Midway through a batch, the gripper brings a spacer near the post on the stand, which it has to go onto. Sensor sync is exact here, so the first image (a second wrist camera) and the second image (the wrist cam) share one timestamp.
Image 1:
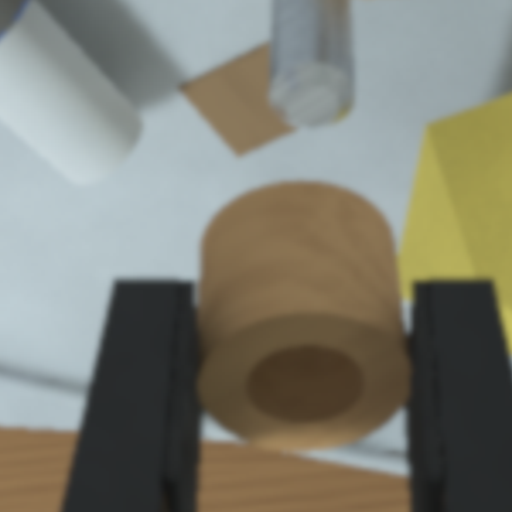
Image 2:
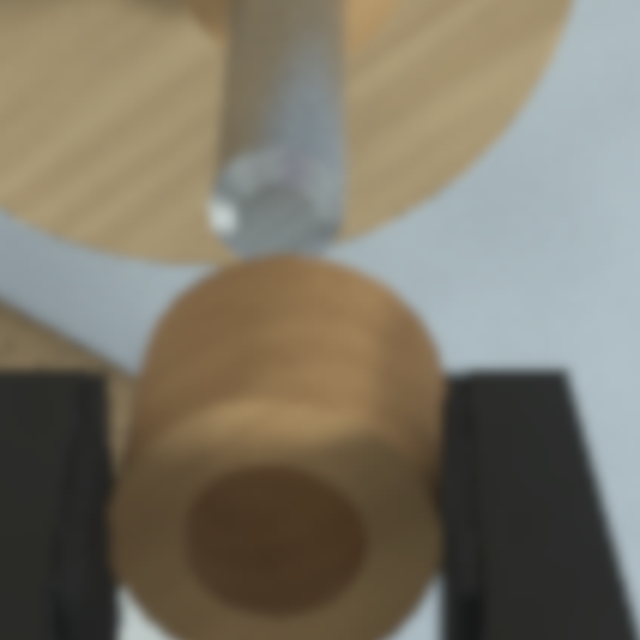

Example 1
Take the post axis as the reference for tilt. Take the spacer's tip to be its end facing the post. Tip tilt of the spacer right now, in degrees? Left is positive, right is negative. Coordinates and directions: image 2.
-3°
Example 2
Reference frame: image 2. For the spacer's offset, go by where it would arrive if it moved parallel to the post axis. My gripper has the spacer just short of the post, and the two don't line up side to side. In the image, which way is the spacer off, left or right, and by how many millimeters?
Right, 1.5 mm
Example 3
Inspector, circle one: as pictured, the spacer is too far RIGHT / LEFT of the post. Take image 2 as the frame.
Right
